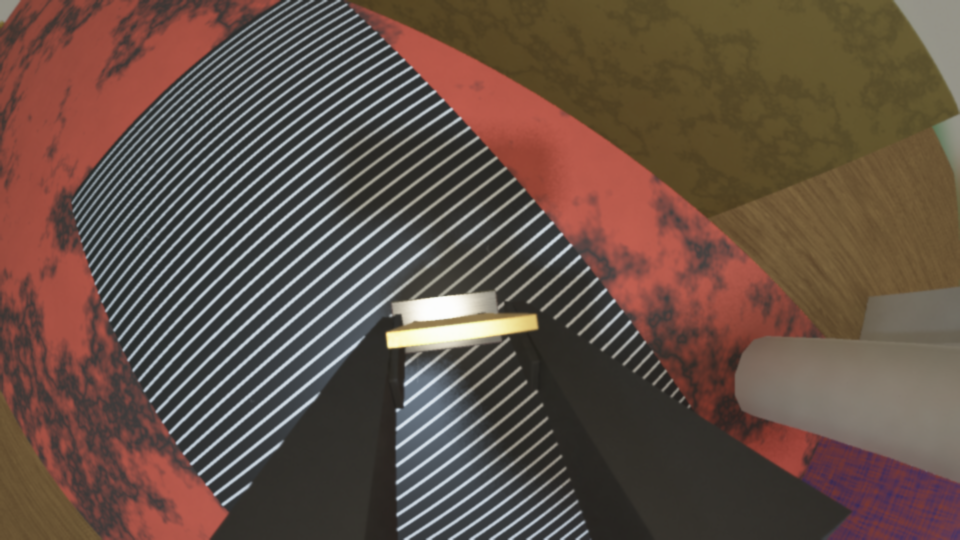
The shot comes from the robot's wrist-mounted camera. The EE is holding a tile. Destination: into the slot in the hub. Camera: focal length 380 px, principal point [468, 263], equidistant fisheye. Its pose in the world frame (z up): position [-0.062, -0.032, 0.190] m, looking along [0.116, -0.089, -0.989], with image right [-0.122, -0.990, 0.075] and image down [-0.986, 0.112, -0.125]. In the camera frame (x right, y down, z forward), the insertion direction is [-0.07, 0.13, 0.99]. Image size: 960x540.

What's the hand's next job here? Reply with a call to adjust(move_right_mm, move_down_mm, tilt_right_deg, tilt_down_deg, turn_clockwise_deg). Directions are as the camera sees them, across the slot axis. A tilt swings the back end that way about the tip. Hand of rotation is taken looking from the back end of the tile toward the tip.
adjust(-0.1, 0.0, 0, 0, 0)
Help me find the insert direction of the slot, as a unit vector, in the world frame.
[0.00, 0.00, -1.00]
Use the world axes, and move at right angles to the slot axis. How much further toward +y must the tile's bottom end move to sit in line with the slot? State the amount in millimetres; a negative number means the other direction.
0.1
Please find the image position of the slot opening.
[449, 321]
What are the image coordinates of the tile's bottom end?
[450, 321]
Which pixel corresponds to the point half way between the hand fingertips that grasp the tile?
[454, 320]
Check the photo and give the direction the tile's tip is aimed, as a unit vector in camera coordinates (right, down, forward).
[-0.08, 0.13, 0.99]
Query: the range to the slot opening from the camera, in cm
18.6 cm
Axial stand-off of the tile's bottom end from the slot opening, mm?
Unclear when looking along the axis: about 0 to 15 mm. A side view would help.
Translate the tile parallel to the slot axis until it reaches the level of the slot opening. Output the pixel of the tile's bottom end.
[450, 321]
